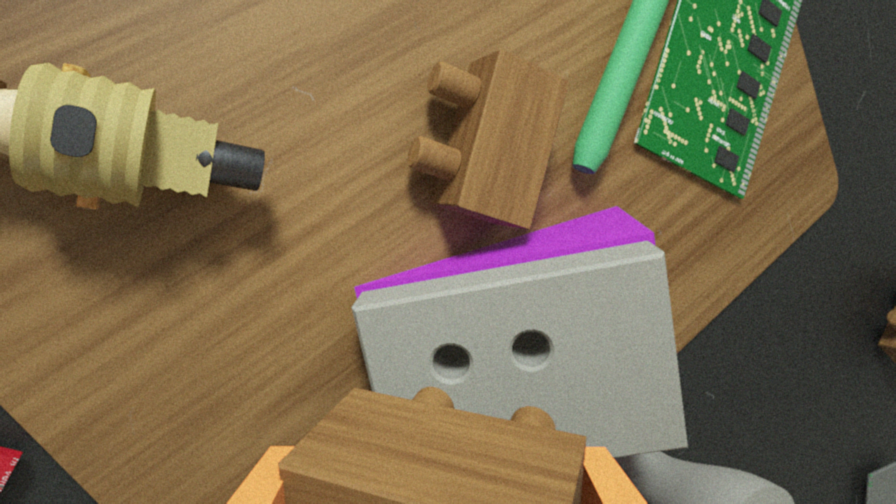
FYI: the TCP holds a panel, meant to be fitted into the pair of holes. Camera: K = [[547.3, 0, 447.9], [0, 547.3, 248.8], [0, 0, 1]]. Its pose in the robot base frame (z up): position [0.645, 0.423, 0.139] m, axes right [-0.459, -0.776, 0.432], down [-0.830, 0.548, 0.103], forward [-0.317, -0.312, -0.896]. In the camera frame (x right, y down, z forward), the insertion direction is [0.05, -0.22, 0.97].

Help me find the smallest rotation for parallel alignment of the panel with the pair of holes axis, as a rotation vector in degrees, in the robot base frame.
[17, -5, 0]
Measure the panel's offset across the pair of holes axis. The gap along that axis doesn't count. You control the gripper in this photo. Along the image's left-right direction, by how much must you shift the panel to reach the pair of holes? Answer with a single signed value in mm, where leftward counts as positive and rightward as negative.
-2.2 mm
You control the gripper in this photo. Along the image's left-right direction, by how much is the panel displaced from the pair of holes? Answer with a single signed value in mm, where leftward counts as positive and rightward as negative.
+2.2 mm
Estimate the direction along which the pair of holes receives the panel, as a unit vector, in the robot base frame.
[-0.15, -0.46, -0.87]
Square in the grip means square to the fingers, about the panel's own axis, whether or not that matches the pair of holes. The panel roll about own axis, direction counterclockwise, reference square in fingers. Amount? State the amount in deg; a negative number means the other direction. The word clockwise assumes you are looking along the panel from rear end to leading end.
+1
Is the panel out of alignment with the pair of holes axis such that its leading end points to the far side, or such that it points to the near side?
near side
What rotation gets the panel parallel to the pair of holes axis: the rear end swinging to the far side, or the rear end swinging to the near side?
near side
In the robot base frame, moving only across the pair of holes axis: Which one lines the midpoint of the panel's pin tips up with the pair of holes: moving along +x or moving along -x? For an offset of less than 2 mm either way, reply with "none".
none
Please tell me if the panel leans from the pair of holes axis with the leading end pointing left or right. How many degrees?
18° right
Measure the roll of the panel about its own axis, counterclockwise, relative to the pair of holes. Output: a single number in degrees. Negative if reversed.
-12
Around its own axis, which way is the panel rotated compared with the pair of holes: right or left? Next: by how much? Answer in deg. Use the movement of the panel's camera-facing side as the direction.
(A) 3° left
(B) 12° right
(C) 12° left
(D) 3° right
B
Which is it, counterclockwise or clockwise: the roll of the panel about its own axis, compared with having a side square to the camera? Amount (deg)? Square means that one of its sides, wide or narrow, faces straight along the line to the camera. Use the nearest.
23° counterclockwise
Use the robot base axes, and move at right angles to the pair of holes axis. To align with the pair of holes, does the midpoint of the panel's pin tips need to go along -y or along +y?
-y
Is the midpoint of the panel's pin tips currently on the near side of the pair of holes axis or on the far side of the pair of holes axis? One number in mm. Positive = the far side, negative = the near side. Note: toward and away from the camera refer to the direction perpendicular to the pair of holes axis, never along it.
-0.5
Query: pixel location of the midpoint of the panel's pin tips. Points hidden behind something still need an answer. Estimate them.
(483, 414)
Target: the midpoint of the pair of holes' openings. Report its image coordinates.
(491, 357)
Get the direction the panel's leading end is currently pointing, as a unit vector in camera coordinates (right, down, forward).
[0.35, -0.27, 0.90]
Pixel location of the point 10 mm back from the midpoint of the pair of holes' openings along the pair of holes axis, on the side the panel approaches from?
(492, 375)
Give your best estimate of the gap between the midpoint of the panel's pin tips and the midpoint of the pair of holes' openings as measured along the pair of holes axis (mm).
27.6
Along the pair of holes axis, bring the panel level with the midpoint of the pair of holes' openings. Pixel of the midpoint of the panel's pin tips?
(482, 355)
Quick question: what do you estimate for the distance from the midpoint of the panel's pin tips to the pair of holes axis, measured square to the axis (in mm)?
2.2
